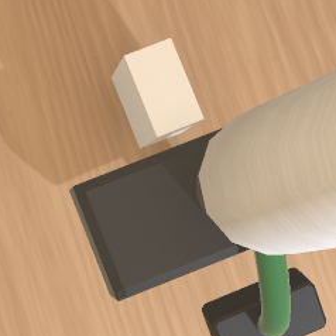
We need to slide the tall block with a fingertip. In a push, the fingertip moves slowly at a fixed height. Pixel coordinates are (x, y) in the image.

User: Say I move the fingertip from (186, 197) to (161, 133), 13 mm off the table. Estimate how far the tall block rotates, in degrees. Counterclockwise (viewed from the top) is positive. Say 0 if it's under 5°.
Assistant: 0

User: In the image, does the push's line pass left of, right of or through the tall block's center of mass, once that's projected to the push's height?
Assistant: Through it

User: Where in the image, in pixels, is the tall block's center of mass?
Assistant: (154, 96)

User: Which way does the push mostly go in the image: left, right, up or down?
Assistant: up
